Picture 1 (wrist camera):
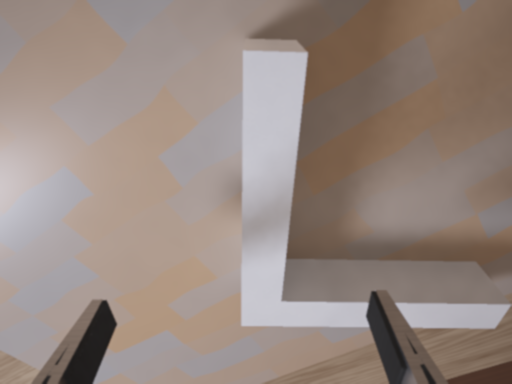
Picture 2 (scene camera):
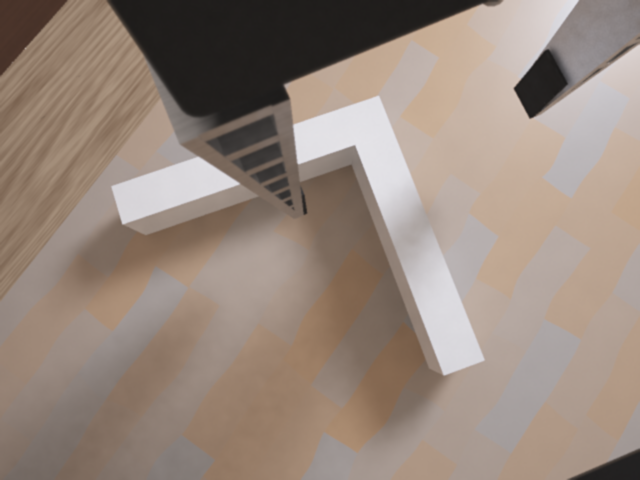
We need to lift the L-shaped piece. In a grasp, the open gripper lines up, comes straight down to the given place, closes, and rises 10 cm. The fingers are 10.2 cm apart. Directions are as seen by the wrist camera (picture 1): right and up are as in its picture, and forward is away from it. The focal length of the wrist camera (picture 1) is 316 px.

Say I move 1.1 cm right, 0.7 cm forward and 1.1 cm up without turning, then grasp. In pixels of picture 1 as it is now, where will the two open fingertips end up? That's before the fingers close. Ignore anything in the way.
(147, 280) and (388, 271)

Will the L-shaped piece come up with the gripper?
No.
